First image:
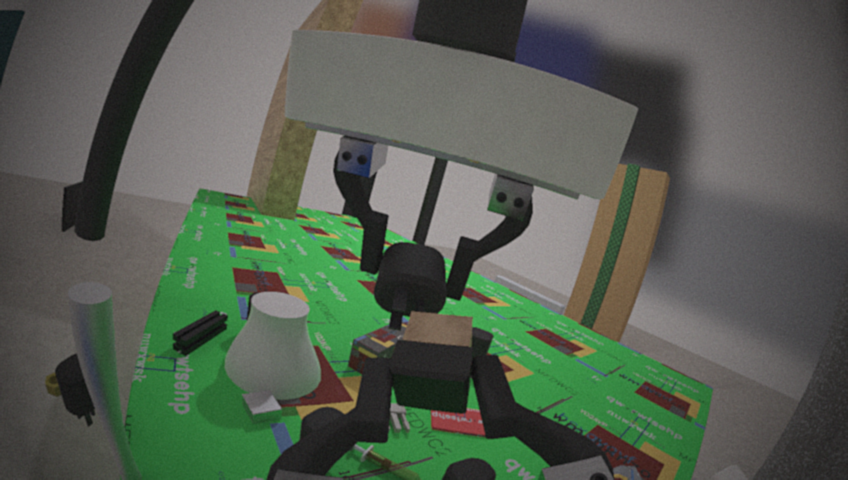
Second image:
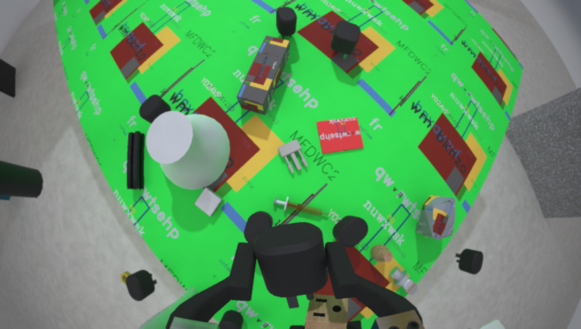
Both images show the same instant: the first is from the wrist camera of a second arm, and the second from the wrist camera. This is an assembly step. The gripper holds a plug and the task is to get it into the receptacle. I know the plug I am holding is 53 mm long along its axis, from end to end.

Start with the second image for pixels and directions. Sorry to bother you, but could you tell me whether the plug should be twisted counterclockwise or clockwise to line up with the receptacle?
Clockwise

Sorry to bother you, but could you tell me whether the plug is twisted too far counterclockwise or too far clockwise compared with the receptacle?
Counterclockwise

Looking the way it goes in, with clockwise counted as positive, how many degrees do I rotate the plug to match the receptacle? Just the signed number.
+14

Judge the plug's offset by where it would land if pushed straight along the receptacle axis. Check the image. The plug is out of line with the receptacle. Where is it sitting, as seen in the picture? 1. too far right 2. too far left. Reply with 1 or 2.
2

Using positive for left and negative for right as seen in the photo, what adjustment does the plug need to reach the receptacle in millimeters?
-18 mm

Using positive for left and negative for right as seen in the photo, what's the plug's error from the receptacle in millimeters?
+18 mm

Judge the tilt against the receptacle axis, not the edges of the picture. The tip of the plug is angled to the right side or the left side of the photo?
It is angled to the right side.

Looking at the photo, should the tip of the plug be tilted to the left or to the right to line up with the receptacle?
To the left.

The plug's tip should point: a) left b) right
a

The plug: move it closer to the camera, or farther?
Closer

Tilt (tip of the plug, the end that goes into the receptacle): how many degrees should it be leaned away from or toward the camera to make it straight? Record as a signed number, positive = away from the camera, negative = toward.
2°

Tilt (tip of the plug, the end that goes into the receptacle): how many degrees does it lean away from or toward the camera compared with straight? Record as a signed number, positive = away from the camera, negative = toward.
-2°

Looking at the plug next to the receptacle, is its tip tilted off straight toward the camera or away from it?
Its tip is tilted off toward the camera.
